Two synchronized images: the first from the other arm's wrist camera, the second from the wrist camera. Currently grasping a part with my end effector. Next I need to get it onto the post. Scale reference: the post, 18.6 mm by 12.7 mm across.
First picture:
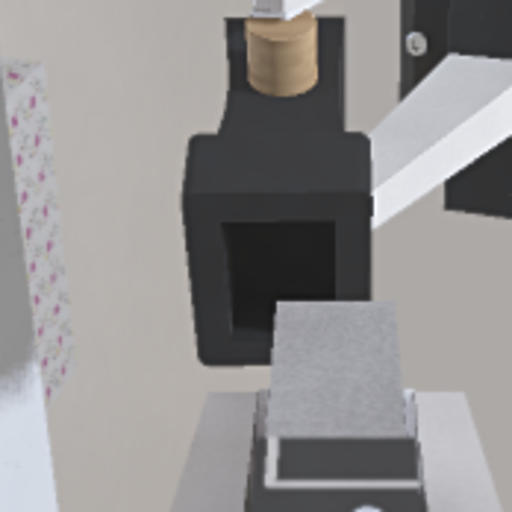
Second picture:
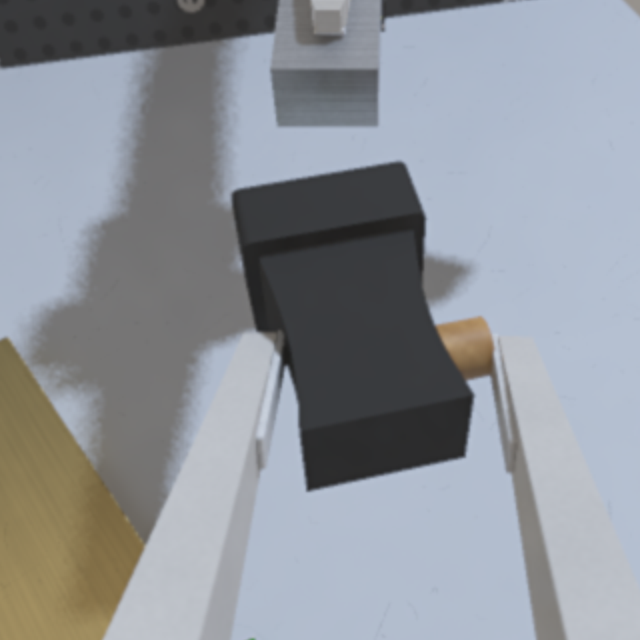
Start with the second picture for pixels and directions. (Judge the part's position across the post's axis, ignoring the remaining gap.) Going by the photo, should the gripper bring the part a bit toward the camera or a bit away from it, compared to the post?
A bit toward the camera, 6.9 mm.

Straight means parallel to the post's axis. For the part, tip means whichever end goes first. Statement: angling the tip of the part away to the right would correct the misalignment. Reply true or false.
true

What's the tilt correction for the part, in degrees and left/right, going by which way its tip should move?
15.0° right

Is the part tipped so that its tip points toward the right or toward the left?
Its tip points toward the left.

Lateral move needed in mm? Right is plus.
-1.1 mm

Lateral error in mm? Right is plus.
1.1 mm

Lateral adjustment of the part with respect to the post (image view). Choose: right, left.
Left
